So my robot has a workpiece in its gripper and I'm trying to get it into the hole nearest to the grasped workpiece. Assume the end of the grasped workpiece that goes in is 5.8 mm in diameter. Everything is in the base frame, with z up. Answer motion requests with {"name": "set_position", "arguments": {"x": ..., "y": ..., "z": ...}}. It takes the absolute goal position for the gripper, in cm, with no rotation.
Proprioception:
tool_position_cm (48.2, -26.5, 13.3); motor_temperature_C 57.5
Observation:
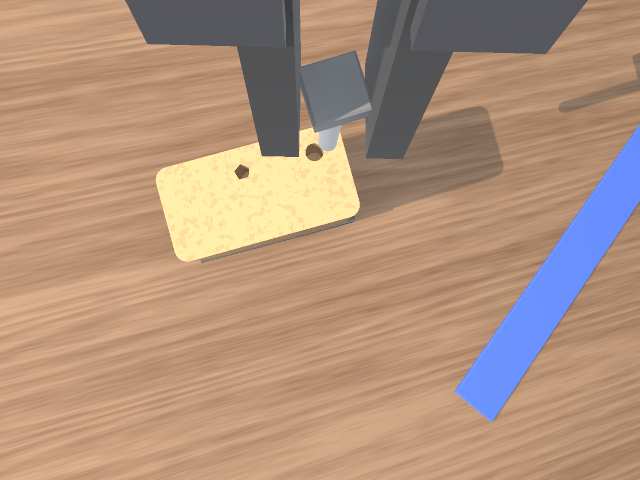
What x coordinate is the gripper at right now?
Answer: 48.2
